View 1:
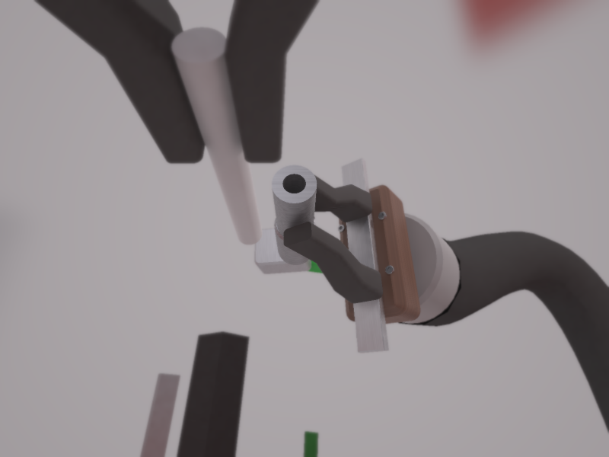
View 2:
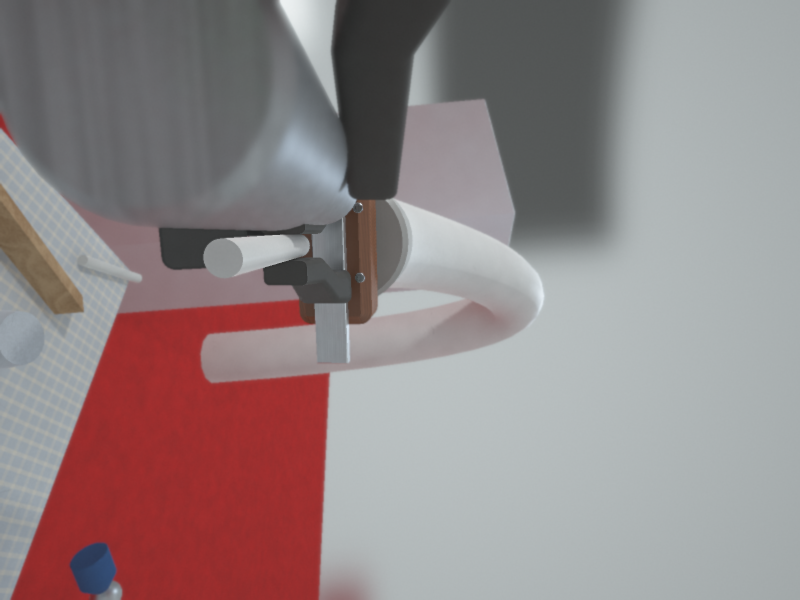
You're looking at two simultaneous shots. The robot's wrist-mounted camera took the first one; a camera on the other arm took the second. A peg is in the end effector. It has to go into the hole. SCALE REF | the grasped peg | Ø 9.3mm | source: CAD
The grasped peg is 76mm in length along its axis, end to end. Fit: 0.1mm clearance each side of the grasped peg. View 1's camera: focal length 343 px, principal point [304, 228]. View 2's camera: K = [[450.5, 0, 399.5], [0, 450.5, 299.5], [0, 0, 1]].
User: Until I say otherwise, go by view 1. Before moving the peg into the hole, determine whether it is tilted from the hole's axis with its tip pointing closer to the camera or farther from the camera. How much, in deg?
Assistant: Closer, 1°
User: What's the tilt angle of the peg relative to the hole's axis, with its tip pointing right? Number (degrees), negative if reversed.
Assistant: -1
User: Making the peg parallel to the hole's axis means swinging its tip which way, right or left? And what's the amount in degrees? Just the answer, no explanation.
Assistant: Right, 1°
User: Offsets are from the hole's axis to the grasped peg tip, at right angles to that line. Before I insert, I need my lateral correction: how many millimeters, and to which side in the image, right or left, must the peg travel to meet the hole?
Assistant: 19.8 mm, right
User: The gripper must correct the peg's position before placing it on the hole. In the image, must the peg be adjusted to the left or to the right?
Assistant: To the right
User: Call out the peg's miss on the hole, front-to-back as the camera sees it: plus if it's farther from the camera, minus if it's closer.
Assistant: -21.0 mm
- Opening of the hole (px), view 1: [294, 183]
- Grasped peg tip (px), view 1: [249, 233]
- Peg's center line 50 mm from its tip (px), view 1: [225, 143]
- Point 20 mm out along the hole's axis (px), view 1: [293, 152]
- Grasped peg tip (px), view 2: [223, 258]
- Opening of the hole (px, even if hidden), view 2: [318, 183]
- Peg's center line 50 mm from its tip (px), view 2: [280, 248]
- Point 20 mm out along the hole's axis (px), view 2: [331, 191]
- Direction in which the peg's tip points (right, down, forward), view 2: [-0.01, 0.16, -0.99]
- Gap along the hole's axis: 3.3 mm
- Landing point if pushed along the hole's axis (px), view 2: [217, 259]
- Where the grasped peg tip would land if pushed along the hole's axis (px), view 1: [250, 237]
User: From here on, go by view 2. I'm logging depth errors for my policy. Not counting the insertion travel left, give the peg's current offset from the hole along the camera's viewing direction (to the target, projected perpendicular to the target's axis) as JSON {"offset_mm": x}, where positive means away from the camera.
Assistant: {"offset_mm": 21.7}
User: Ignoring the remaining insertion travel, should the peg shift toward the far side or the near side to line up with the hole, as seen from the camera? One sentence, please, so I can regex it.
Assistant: It should shift toward the near side.
